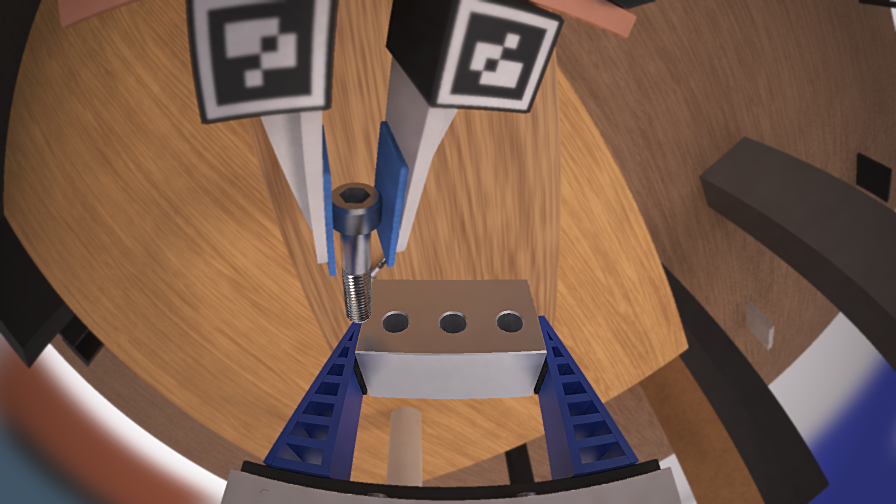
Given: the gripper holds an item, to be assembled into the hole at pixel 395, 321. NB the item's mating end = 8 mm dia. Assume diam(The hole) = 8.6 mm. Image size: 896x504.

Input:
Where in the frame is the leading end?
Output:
[358, 313]

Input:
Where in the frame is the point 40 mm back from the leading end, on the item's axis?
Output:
[354, 205]

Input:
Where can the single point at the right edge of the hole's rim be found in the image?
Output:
[408, 318]

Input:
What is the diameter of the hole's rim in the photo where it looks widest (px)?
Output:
26 px

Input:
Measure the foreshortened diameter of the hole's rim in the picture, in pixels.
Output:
19 px

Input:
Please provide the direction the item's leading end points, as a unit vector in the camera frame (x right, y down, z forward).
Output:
[-0.16, 0.73, 0.66]

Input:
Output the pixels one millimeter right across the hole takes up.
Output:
3.1

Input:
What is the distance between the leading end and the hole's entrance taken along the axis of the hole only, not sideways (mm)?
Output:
7 mm

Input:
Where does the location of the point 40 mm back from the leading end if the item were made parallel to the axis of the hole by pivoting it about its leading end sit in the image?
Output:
[333, 194]

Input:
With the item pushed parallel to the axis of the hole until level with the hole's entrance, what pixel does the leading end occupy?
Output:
[362, 328]

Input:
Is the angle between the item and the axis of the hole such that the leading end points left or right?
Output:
Left

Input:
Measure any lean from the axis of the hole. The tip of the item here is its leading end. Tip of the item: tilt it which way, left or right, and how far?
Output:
7° to the right

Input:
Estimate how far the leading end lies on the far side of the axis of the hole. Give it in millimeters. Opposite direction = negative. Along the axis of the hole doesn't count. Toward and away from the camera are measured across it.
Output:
0

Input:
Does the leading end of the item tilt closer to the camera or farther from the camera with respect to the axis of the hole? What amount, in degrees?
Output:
Farther, 9 degrees

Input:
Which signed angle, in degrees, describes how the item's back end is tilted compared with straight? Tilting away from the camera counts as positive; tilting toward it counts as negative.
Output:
-9°

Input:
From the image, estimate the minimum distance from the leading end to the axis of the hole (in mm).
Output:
11 mm
